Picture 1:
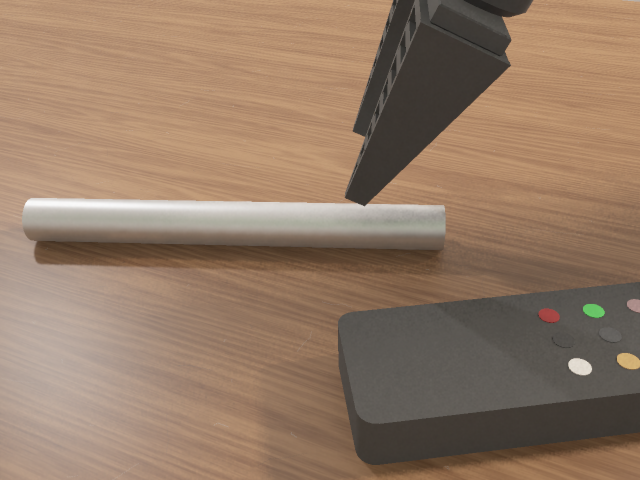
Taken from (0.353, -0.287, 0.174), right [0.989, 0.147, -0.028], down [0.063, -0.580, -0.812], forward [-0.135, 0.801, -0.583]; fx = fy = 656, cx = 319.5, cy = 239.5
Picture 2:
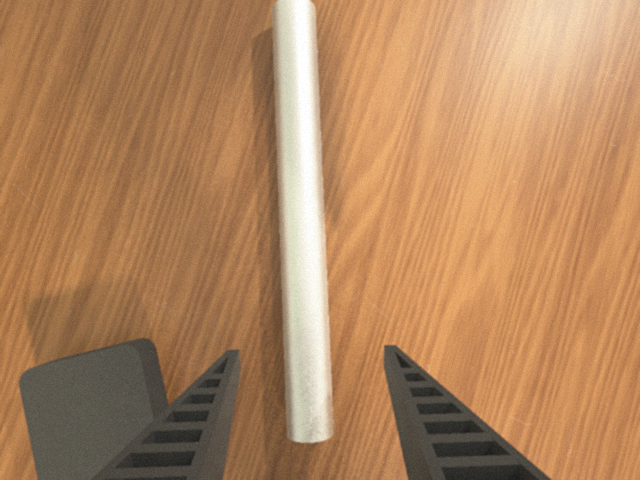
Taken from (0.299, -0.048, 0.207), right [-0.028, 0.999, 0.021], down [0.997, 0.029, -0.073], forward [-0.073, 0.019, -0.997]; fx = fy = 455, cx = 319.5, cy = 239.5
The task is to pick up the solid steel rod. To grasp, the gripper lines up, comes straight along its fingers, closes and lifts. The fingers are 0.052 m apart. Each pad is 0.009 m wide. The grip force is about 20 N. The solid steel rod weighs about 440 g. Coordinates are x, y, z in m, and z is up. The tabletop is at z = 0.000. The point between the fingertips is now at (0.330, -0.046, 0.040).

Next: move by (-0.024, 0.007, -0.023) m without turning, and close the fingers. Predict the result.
It slips out of the fingers as they lift.

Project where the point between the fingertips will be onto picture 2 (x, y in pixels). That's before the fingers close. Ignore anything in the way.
(330, 288)

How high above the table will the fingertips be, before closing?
0.017 m
